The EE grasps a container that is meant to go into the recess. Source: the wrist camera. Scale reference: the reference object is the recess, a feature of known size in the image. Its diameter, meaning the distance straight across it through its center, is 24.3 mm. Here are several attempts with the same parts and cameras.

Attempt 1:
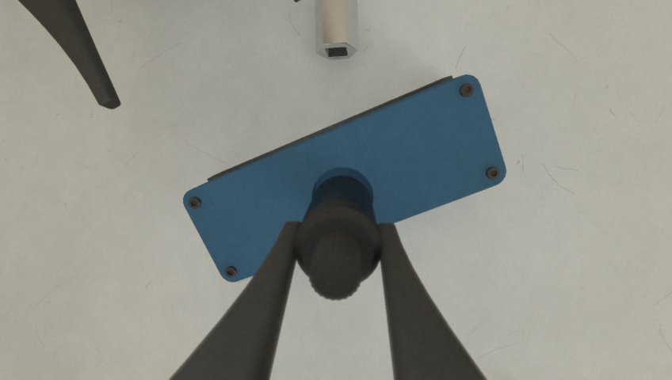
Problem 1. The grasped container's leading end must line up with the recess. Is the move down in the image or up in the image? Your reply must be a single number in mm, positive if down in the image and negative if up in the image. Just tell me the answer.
0.0
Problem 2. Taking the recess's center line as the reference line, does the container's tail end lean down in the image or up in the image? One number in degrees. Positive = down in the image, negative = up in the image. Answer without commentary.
0
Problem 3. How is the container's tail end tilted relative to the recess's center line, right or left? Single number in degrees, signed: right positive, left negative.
0
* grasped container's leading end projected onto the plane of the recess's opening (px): (342,197)
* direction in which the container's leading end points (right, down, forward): [0.04, -0.23, 0.97]

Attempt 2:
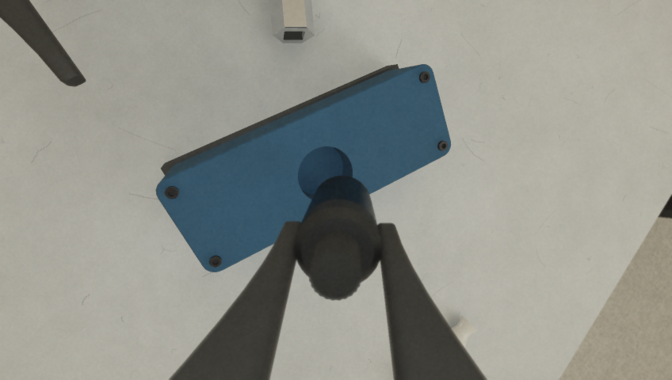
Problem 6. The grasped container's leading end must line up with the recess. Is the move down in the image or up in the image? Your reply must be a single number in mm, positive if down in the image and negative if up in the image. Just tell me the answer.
-6.2
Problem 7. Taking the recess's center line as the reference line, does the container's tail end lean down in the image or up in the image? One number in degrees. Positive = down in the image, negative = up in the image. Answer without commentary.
-2
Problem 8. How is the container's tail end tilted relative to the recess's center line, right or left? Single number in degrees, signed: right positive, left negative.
-21
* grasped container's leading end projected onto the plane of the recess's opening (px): (326,189)
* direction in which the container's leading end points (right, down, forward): [0.04, -0.23, 0.97]

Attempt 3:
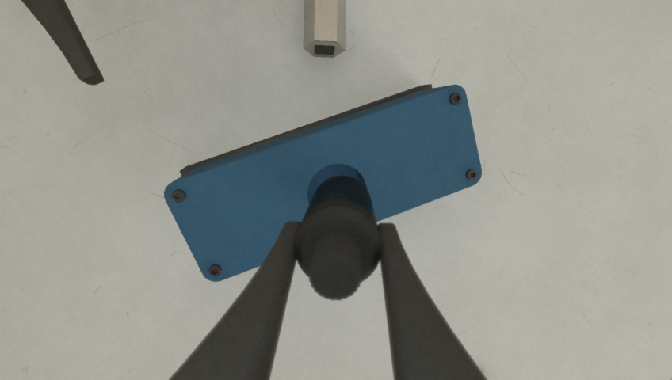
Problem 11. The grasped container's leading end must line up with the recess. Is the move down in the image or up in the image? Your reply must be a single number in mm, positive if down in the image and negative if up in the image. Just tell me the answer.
-1.0
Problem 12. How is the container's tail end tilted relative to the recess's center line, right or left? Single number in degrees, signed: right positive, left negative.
-12
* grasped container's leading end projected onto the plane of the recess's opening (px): (337,196)
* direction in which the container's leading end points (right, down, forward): [0.04, -0.23, 0.97]

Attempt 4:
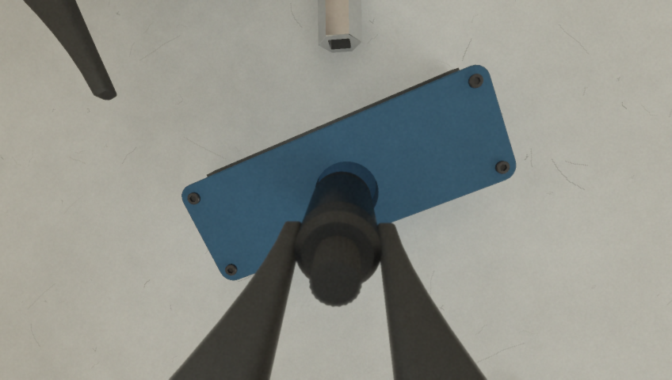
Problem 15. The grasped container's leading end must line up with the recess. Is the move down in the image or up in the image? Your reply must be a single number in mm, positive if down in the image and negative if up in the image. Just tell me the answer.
-1.1
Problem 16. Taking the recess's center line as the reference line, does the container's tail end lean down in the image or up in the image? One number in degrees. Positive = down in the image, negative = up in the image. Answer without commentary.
+3
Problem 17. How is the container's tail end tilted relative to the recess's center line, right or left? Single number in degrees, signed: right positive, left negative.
0
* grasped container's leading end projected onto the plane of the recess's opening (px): (342,195)
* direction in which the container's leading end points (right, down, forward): [0.04, -0.29, 0.96]
